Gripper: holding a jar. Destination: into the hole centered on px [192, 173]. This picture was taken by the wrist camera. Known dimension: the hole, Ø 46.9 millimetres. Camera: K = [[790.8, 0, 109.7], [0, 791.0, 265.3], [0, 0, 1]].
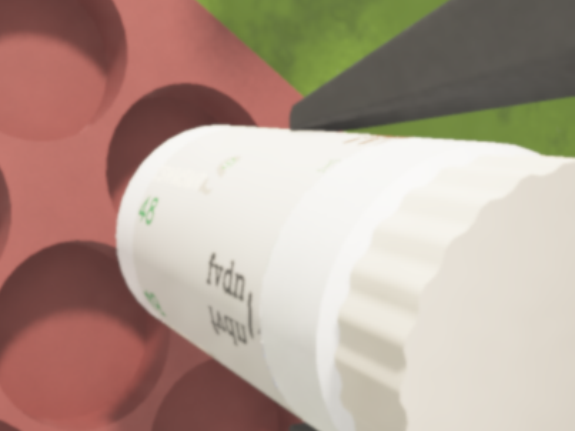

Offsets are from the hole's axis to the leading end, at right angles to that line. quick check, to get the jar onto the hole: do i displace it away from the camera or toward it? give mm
away from the camera, 11.8 mm
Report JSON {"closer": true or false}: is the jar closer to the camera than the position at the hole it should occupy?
{"closer": true}
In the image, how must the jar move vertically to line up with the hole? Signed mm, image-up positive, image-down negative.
+14.1 mm
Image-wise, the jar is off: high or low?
Low
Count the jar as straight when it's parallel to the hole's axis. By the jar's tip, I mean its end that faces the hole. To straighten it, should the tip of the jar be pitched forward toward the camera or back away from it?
The tip should be pitched forward toward the camera.
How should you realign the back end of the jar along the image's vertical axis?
Tilt it up
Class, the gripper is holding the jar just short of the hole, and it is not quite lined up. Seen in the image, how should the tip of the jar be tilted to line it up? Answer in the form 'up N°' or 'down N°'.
down 12°
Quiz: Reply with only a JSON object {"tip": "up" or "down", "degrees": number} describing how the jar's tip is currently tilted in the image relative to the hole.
{"tip": "up", "degrees": 12}
